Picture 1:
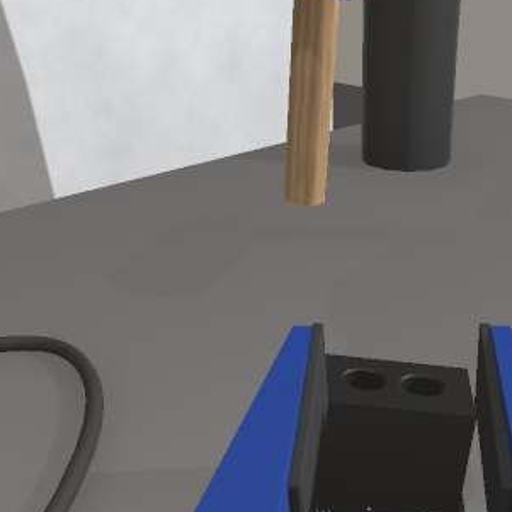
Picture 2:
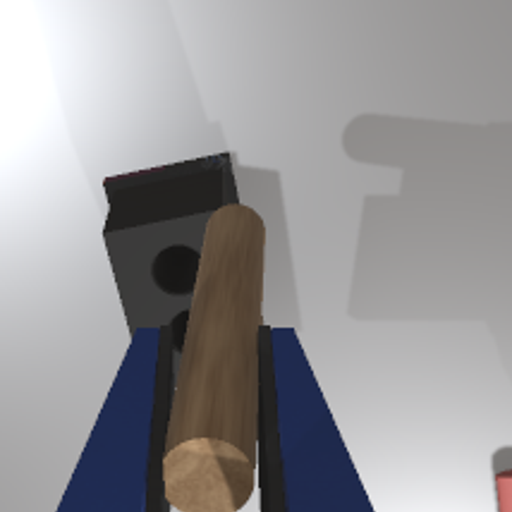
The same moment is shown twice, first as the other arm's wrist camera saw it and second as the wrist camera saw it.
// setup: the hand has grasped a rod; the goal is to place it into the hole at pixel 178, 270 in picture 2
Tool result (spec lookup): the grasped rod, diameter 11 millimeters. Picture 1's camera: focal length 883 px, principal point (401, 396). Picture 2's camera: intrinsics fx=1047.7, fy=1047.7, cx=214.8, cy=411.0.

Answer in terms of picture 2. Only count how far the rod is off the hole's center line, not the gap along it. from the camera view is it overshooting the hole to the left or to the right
to the right
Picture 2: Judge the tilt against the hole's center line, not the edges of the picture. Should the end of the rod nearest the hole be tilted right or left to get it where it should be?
left
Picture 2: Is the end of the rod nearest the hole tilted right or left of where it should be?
right
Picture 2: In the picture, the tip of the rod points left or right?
right
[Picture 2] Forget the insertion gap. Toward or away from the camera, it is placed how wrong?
Too much toward the camera
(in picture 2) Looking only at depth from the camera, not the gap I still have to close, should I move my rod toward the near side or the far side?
Toward the far side.
